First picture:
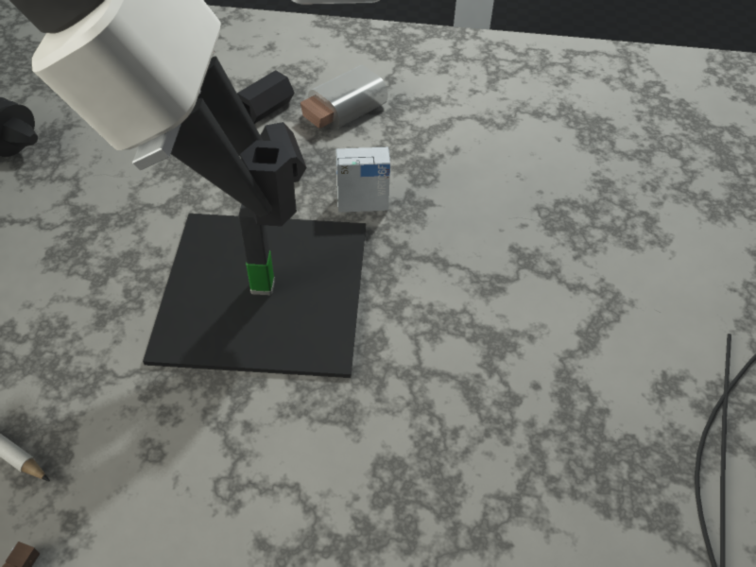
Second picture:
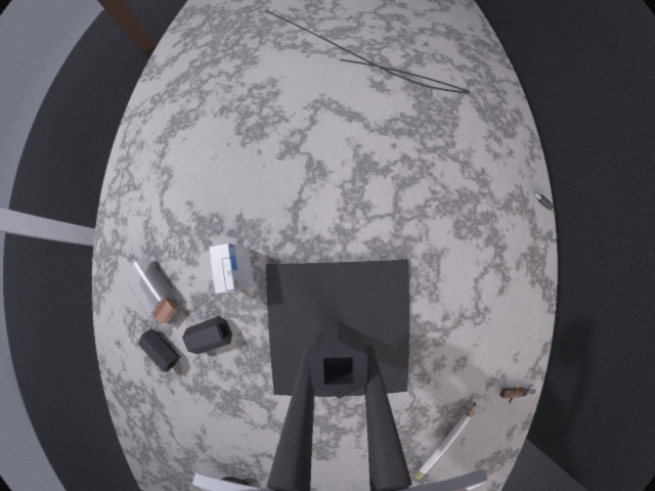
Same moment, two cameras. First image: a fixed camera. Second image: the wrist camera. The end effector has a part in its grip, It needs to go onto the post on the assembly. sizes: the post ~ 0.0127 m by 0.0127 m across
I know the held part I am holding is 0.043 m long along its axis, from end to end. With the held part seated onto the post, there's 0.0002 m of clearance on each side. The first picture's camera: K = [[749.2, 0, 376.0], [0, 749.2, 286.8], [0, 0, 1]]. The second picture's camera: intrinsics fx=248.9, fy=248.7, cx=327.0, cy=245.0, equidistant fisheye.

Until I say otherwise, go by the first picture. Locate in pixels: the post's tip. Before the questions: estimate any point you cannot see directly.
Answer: [250, 209]

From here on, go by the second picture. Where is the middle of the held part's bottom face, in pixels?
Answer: [339, 343]

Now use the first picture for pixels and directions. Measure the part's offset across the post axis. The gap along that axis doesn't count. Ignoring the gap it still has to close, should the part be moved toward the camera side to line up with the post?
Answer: No

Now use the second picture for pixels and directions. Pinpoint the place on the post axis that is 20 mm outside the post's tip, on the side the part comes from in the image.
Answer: [338, 376]

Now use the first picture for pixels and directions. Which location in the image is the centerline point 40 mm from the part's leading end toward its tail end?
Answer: [266, 159]

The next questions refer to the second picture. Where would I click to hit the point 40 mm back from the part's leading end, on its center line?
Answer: [338, 369]

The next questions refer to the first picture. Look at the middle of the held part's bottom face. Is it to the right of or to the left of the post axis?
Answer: Right

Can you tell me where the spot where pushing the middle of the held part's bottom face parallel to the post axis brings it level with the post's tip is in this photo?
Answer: [272, 211]

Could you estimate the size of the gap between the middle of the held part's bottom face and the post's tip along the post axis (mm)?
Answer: 0.2 mm

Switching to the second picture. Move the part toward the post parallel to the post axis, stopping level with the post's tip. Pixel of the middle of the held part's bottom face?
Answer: [339, 343]

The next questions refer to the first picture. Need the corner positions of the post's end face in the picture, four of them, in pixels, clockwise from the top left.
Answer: [242, 201], [263, 202], [259, 217], [238, 216]

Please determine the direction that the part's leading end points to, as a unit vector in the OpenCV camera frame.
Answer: [-0.02, 0.63, 0.77]

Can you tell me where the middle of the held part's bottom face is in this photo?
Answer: [272, 211]

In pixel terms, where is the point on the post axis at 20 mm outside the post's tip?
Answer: [246, 184]

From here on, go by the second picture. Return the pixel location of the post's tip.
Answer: [338, 363]

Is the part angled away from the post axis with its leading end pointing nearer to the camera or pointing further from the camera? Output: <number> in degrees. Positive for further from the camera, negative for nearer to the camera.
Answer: 0
